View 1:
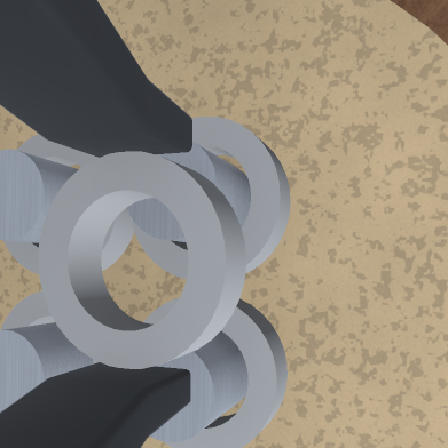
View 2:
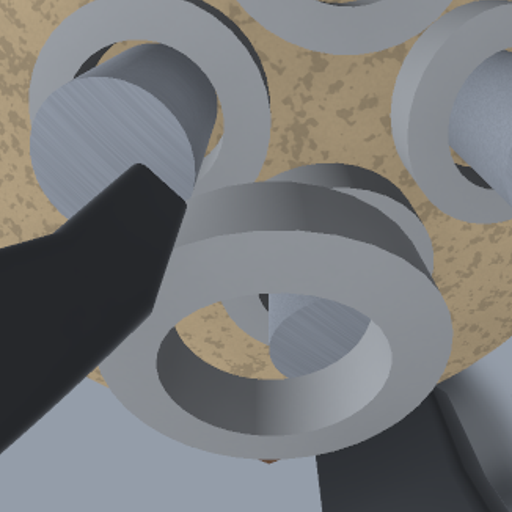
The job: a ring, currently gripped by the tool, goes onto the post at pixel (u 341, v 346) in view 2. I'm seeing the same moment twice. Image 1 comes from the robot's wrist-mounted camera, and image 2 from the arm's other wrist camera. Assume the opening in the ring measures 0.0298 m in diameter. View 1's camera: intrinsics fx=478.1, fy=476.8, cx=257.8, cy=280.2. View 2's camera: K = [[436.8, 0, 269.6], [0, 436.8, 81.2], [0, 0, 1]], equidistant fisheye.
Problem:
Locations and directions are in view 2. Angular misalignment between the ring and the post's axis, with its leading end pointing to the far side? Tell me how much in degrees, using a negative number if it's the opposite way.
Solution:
1
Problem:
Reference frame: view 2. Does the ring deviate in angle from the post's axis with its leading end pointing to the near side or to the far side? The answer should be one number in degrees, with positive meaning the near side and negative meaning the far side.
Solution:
-1
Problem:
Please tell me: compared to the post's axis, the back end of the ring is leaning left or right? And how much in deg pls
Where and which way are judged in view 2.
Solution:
0°
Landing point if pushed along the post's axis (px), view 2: [272, 295]
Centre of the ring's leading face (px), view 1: [154, 261]
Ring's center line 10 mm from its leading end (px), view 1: [129, 261]
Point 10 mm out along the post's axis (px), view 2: [349, 389]
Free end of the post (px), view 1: [169, 188]
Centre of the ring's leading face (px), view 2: [272, 318]
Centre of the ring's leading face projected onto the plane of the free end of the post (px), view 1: [165, 261]
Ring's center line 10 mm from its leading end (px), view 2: [274, 368]
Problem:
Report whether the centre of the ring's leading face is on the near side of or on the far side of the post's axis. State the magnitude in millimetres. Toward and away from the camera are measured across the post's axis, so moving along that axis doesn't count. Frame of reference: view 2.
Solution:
Near side, 14.7 mm
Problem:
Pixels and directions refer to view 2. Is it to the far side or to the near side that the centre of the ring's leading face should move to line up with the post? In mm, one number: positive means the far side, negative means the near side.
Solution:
14.7
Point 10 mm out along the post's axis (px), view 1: [147, 181]
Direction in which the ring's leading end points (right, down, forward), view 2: [-0.02, -0.21, 0.98]
